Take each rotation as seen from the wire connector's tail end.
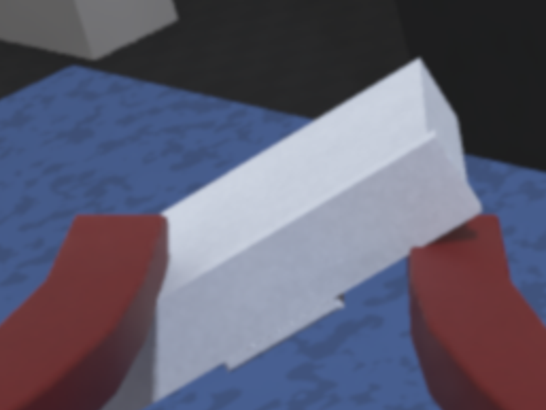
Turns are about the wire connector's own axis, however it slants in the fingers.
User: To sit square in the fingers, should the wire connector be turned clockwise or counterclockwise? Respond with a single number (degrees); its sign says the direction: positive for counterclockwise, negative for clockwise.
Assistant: -32
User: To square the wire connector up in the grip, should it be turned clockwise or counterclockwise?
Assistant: clockwise
